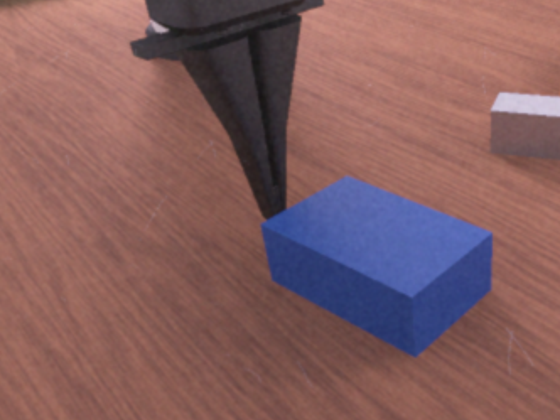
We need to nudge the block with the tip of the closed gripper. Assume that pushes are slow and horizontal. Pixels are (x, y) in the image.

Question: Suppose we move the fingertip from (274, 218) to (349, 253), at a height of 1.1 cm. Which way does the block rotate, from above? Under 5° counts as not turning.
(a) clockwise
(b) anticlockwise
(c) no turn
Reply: c

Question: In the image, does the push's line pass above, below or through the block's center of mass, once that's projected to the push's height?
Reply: Through it

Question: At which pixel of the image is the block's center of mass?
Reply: (377, 257)
